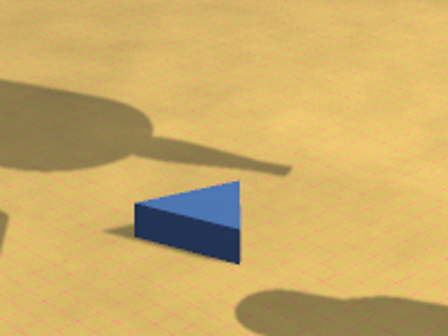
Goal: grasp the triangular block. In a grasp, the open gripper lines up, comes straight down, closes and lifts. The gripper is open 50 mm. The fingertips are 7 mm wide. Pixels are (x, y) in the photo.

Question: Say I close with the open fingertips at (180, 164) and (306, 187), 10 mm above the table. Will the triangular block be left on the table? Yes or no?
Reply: Yes
